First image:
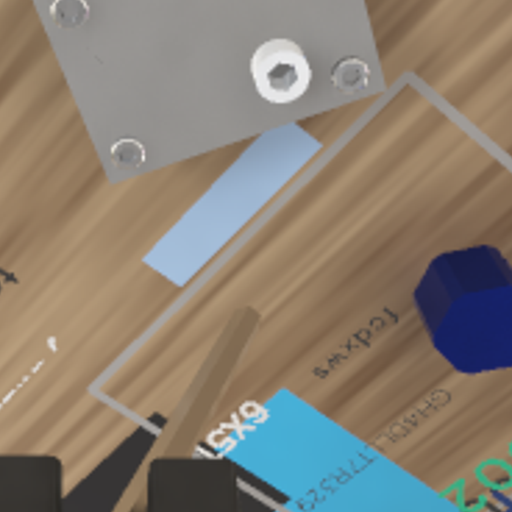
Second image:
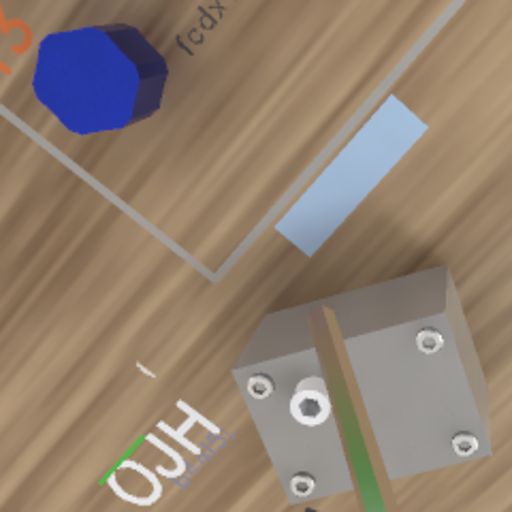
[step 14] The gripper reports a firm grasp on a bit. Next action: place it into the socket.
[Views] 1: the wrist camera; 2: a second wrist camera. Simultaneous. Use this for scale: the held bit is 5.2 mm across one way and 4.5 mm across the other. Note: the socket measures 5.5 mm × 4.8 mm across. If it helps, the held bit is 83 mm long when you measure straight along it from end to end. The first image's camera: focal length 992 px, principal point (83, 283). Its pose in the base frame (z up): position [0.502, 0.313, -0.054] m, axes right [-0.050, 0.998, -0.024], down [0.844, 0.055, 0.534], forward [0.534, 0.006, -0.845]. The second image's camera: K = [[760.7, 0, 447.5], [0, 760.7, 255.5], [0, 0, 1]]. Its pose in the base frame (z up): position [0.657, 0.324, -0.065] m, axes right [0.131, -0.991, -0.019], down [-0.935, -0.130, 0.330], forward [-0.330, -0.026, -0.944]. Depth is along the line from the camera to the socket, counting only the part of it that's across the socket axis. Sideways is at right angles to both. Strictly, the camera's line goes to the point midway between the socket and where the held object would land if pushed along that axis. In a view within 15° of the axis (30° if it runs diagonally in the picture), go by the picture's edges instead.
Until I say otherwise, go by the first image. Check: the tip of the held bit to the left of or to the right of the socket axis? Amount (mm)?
16.8 mm left

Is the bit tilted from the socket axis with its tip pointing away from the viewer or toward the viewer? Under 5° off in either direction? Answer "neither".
away

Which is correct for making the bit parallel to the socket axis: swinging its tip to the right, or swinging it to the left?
left

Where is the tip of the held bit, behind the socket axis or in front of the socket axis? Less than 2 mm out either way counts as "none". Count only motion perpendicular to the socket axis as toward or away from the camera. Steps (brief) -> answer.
The first image: tip at (247, 318), socket at (282, 77)
The second image: tip at (320, 316), socket at (309, 407)
Let g be the gap along the axis, d the offset away from the first image's camera, and s the offset to the right in the first image
s ≈ -16.8 mm
In the first image it looks 35.1 mm out along the axis: 0.38 g + 0.92 d + 0.11 s = 35.1
In the second image it looks -16.4 mm out along the axis: 0.54 g - 0.69 d + 0.49 s = -16.4
Solving: g = 23.7 mm, d = 30.4 mm
Final answer: behind

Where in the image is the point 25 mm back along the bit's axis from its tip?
(211, 382)

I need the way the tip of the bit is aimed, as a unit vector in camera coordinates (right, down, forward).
[0.36, -0.35, 0.87]

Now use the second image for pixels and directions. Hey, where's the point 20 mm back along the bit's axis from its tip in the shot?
(340, 383)

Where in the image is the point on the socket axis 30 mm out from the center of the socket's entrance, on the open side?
(280, 487)

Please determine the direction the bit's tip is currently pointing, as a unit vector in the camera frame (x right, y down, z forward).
[-0.30, -0.49, 0.82]

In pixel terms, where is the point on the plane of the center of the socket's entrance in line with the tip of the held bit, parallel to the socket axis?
(339, 271)

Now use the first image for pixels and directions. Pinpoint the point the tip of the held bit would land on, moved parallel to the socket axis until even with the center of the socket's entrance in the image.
(233, 248)

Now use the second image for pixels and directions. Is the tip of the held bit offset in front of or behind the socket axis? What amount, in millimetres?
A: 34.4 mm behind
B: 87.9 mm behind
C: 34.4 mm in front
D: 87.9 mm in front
C

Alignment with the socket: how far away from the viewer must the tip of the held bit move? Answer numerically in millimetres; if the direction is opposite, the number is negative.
34.4
